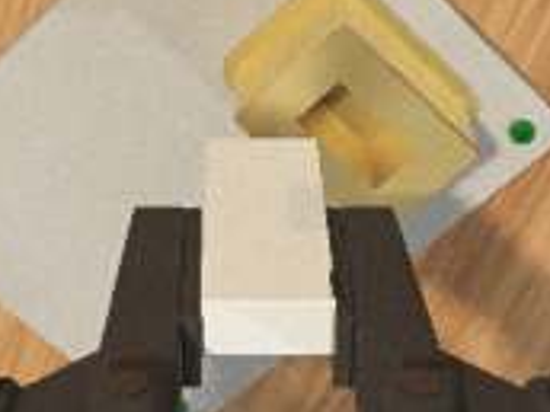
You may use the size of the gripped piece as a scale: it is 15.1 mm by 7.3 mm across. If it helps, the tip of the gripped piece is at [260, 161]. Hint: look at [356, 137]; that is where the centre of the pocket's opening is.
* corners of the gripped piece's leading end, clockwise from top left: [209, 140], [312, 140], [311, 181], [209, 181]
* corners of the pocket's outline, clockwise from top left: [295, 119], [339, 81], [417, 155], [373, 191]
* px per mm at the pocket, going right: 7.2
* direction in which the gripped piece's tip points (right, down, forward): [0.00, -0.49, 0.87]
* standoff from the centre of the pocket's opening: 0.42 cm
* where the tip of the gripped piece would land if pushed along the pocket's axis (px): [260, 146]

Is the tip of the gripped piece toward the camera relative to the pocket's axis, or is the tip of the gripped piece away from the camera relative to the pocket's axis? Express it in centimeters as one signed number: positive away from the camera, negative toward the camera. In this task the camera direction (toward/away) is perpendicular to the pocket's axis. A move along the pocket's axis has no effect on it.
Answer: 0.05

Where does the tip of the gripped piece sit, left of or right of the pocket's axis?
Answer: left

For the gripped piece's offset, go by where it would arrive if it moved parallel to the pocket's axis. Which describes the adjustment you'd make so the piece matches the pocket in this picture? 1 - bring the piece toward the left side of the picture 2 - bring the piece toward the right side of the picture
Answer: 2

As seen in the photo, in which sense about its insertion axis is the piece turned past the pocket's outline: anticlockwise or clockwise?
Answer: anticlockwise

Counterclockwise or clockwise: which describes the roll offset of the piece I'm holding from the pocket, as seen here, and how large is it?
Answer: Counterclockwise, 45°.

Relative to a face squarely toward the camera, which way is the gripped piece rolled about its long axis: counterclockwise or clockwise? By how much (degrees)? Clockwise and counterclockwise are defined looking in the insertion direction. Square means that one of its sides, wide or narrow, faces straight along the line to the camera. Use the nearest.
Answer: 3° clockwise

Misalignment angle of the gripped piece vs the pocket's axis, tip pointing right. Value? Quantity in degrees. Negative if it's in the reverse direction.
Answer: -1

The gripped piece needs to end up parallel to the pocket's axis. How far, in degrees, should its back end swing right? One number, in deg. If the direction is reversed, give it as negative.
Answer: -1

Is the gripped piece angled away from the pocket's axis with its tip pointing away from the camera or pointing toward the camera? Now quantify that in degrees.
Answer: 1° away
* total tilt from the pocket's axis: 2°
